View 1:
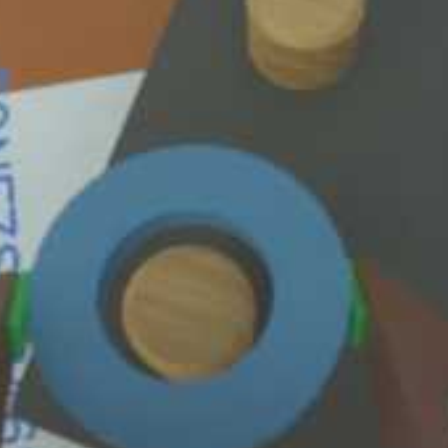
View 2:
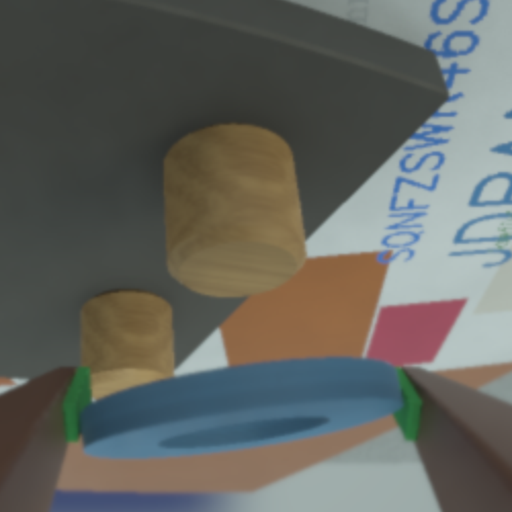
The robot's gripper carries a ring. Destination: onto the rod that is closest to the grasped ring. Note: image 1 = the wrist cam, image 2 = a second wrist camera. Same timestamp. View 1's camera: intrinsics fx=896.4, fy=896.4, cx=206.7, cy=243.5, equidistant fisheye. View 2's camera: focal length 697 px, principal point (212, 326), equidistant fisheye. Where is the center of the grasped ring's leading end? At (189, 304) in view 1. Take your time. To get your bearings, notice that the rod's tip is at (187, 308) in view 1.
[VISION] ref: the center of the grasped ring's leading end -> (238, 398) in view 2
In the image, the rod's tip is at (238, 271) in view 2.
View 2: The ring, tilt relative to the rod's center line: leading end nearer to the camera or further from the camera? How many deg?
nearer, 7.5°
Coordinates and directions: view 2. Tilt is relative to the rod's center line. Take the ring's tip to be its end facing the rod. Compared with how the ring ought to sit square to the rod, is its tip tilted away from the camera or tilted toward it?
Toward it
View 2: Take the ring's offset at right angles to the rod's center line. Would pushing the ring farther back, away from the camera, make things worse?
No
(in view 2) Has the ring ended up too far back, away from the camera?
No
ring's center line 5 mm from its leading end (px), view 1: (184, 295)
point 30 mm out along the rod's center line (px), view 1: (173, 276)
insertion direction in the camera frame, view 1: [0.05, 0.23, 0.97]
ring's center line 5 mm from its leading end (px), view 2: (243, 429)
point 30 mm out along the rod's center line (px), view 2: (252, 437)
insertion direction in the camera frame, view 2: [-0.06, -0.92, 0.39]
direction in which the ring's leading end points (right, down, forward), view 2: [-0.13, -0.95, 0.27]
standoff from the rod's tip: 24.4 mm
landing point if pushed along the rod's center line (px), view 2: (227, 262)
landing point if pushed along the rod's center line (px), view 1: (198, 326)
